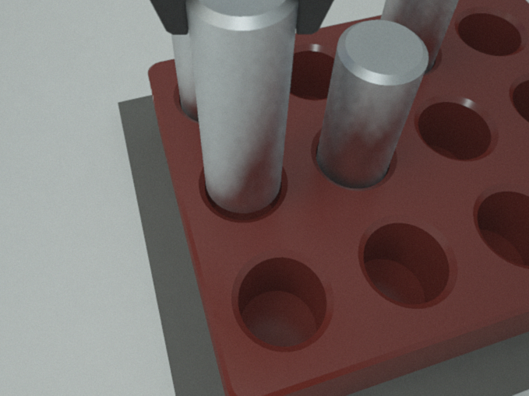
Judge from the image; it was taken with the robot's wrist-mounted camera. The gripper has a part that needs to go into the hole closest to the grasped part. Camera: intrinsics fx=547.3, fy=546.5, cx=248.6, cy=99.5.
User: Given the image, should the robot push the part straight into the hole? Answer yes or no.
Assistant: Yes. It's lined up and straight, so push it straight in.
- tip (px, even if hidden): x=243, y=182
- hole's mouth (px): x=243, y=182
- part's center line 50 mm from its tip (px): x=242, y=89
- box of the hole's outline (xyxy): [204, 149, 282, 217]
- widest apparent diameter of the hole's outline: 78 px
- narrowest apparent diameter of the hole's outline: 67 px
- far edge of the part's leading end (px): x=243, y=155
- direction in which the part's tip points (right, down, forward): [-0.01, 0.63, 0.78]
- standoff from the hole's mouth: 0.2 mm
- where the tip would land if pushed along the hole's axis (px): x=243, y=182
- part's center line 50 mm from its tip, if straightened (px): x=243, y=89
